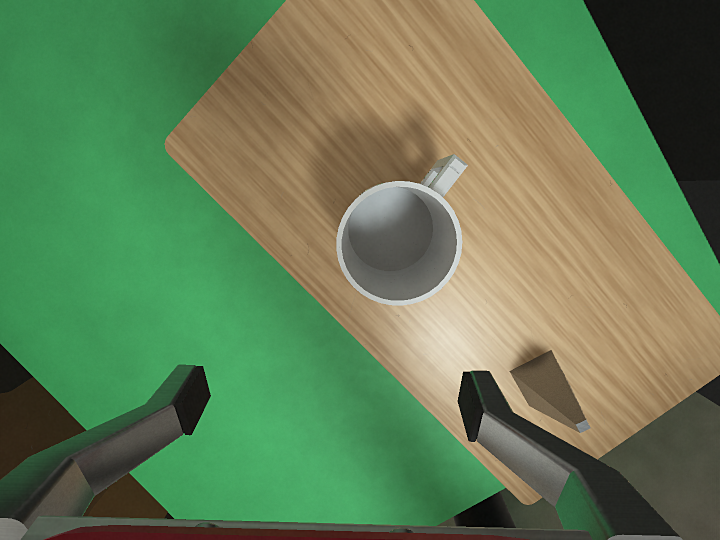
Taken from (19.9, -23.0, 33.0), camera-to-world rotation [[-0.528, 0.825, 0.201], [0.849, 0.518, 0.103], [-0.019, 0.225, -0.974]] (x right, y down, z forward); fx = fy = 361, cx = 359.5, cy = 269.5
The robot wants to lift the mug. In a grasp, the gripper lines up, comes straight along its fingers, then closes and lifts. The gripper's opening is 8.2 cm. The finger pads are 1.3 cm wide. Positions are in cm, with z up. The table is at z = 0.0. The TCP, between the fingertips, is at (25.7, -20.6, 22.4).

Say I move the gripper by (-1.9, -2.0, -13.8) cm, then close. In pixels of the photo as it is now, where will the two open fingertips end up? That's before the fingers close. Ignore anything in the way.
(281, 239) and (401, 241)

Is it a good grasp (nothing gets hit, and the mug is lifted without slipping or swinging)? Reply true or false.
true

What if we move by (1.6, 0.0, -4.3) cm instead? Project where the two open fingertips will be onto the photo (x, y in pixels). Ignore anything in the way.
(233, 357) and (415, 361)

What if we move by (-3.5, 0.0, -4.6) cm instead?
(289, 263) and (479, 266)

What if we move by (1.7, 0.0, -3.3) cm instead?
(223, 370) and (417, 374)

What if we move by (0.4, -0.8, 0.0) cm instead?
(179, 378) and (431, 383)
